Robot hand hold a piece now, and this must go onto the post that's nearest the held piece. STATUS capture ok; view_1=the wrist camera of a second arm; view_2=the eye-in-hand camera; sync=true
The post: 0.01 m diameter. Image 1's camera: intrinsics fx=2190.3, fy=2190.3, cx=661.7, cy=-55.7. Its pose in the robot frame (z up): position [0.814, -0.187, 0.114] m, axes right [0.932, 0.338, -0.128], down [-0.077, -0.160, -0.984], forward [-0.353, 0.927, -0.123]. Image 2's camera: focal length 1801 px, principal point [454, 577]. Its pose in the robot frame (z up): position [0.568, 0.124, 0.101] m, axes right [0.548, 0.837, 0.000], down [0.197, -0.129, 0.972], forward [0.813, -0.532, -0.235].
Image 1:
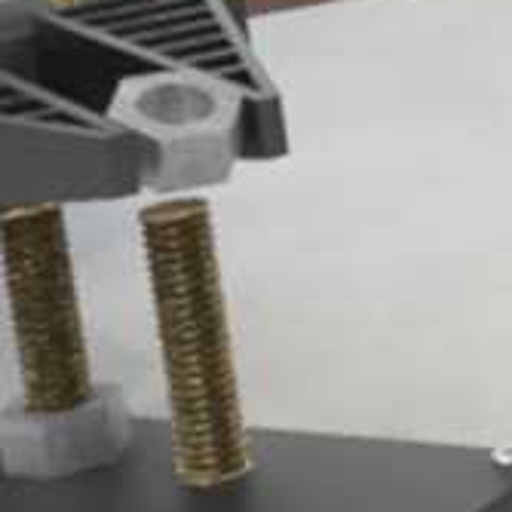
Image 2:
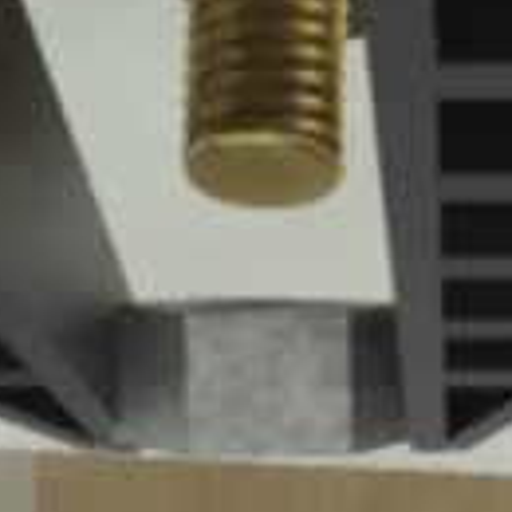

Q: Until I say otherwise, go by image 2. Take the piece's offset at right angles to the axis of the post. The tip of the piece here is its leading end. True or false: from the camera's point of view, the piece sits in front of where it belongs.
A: False

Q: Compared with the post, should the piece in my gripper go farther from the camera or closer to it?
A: It should go closer to the camera.

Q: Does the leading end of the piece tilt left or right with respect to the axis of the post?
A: left

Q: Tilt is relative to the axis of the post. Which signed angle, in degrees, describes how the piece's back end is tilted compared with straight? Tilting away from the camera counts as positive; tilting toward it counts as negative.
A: +24°

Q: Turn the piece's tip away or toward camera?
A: away

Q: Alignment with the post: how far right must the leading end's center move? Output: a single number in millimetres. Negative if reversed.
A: -0.3
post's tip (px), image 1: [173, 205]
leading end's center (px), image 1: [174, 158]
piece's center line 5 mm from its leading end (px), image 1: [175, 126]
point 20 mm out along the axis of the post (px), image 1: [150, 61]
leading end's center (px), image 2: [264, 302]
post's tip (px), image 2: [262, 177]
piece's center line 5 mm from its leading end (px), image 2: [265, 384]
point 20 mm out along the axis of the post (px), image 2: [254, 494]
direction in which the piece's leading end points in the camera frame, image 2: [0.01, -0.98, -0.19]
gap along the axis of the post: 6.9 mm
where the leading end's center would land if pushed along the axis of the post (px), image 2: [267, 198]
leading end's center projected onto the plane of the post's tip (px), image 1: [182, 208]
